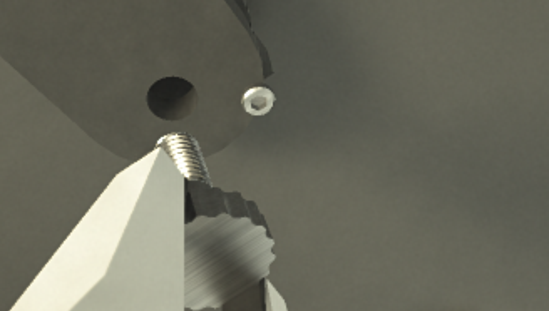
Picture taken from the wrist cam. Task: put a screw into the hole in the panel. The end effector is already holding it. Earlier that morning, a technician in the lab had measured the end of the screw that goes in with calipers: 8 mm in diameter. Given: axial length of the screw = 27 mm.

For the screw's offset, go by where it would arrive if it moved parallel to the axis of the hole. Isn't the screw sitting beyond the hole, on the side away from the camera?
Yes
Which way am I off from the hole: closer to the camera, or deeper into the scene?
Deeper into the scene.
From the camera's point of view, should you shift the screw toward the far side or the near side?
The near side
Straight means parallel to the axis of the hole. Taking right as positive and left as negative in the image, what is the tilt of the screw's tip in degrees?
-7°
